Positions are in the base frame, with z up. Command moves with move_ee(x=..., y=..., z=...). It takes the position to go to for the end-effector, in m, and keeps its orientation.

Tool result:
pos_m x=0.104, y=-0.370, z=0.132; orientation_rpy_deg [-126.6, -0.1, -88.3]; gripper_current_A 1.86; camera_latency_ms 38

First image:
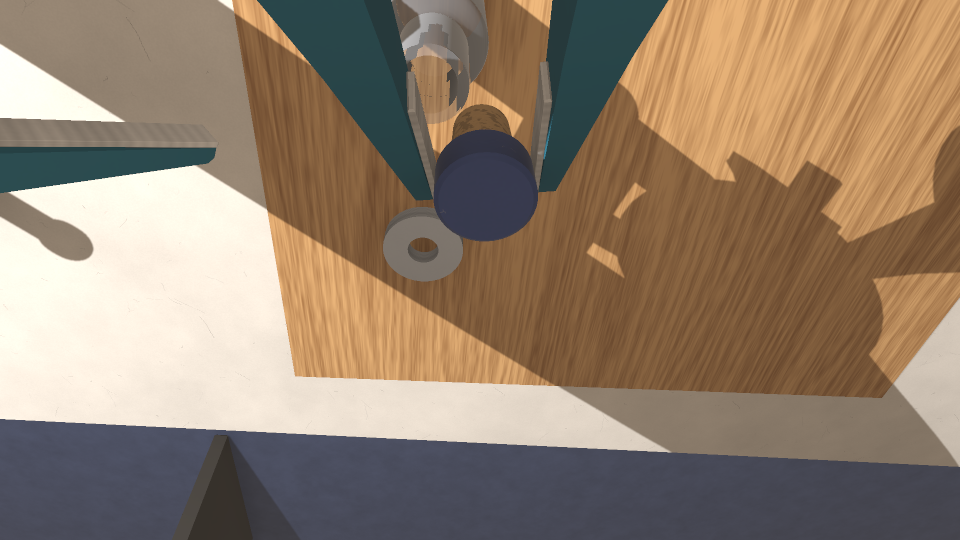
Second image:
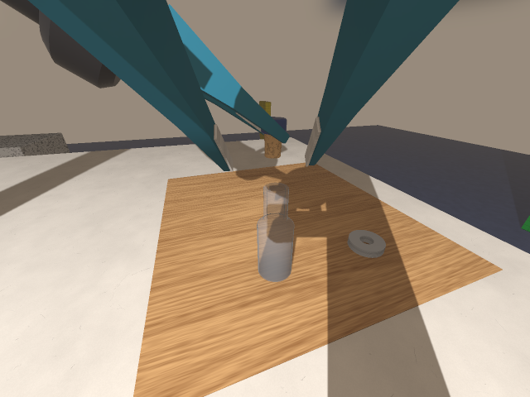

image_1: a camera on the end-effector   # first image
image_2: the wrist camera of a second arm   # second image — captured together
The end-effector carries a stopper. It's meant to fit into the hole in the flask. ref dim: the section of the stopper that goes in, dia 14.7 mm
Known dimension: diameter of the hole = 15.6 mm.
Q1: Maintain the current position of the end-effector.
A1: move_ee(x=0.104, y=-0.370, z=0.132)
